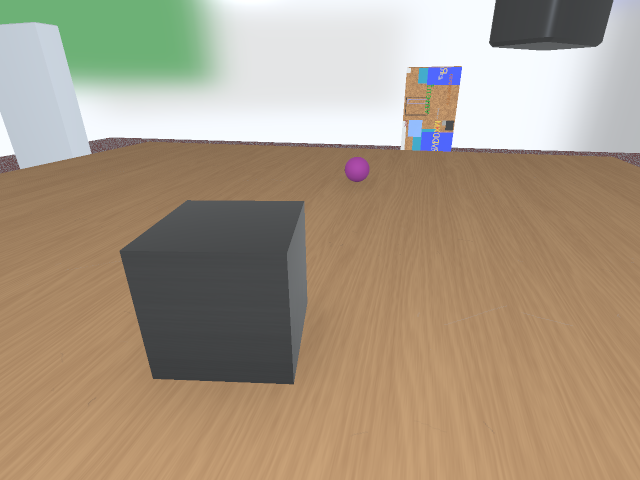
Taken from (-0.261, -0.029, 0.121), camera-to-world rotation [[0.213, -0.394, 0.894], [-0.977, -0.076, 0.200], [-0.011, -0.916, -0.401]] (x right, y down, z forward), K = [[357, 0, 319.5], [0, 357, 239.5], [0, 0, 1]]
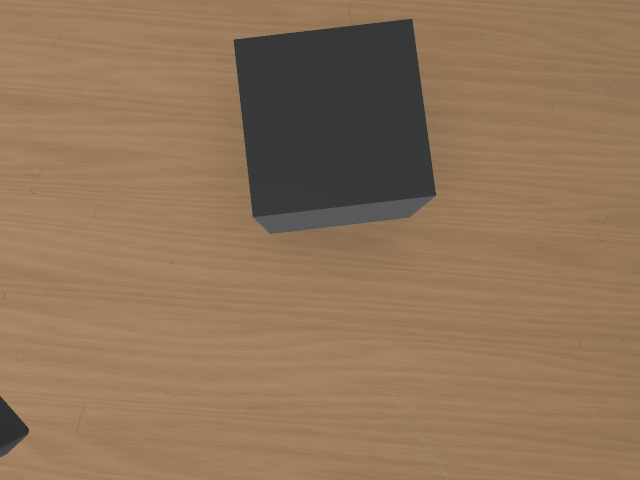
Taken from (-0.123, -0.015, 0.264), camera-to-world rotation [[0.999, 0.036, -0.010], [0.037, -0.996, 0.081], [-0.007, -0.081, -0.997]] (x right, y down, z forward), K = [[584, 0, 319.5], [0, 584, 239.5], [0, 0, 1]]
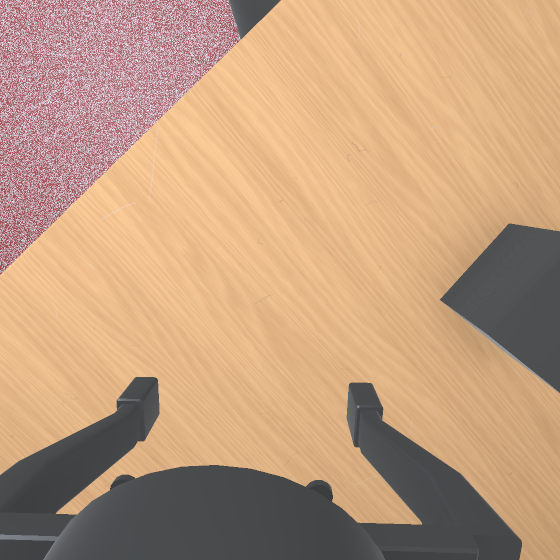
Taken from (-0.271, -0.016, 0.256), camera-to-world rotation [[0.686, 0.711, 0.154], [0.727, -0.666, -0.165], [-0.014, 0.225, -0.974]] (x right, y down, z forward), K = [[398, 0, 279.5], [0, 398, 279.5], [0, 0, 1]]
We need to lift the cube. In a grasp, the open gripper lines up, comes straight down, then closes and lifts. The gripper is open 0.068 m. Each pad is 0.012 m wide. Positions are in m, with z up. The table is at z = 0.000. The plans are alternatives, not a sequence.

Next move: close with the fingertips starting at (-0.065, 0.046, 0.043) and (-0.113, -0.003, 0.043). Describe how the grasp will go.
It slips out as the fingers close.

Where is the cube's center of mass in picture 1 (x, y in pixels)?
(234, 282)

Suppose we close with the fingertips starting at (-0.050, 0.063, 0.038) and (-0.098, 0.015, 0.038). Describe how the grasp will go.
A finger hits the cube on the way in.
